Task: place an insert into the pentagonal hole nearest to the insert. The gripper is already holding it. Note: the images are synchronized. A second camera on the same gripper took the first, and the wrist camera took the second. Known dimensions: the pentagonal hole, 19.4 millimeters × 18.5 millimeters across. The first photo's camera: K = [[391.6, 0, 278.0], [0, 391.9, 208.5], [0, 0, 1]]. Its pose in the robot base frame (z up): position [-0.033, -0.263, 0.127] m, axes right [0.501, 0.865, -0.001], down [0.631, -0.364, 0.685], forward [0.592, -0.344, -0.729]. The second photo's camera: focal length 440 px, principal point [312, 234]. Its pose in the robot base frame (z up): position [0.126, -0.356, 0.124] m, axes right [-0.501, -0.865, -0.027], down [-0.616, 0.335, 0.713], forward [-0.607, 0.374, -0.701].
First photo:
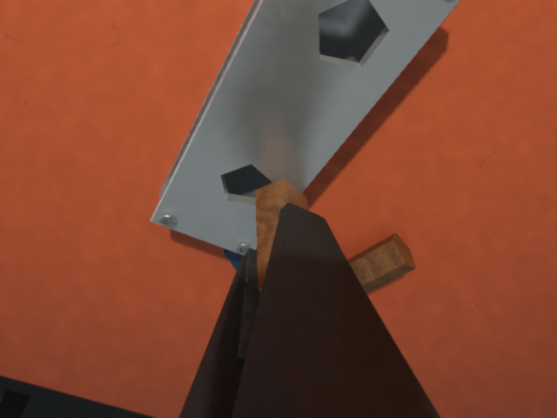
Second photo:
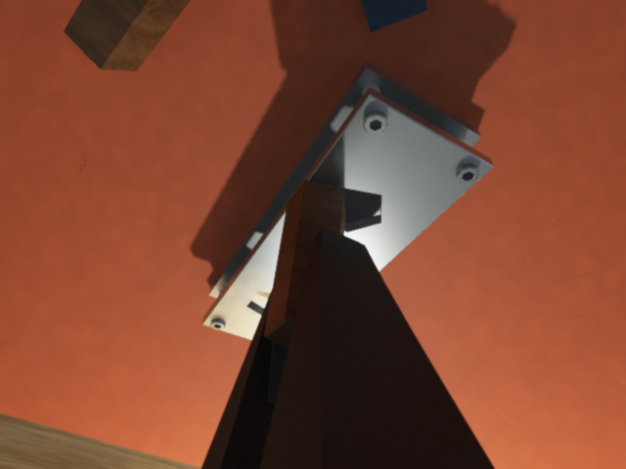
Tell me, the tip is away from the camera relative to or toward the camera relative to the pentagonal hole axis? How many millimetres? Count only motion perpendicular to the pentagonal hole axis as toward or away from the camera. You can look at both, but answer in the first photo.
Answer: Away, 4 mm

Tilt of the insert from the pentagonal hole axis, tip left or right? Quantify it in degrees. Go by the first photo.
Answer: Left, 3°

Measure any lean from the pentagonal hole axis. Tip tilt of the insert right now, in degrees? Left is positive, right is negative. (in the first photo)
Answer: +3°

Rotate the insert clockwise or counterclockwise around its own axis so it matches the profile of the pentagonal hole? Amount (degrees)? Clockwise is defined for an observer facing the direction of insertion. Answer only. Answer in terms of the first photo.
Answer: 0°

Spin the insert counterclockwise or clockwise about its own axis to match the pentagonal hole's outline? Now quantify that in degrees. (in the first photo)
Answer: 0°

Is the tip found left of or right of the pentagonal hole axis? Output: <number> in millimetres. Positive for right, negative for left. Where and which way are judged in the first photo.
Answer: 12

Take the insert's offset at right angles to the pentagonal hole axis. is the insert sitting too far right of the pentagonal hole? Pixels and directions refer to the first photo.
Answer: yes

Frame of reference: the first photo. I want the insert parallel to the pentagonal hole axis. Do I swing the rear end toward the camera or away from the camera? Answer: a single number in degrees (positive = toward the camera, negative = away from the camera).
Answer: -6

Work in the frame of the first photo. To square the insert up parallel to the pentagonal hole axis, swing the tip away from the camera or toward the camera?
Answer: Toward
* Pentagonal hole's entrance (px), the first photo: [246, 186]
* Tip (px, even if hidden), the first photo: [279, 199]
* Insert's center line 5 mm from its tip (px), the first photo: [280, 207]
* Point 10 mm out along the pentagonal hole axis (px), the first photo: [244, 205]
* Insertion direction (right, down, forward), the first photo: [0.00, -0.68, 0.73]
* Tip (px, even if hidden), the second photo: [318, 200]
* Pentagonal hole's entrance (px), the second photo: [355, 210]
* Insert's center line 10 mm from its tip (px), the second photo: [316, 225]
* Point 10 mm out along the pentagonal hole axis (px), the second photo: [356, 233]
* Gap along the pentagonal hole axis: 1 mm
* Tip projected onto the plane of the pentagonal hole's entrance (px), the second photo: [318, 198]
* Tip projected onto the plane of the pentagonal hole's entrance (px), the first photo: [279, 197]

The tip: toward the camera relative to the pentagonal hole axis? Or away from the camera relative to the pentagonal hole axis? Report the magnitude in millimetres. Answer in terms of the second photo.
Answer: Toward, 6 mm

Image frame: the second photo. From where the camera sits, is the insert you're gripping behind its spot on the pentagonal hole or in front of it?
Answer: In front
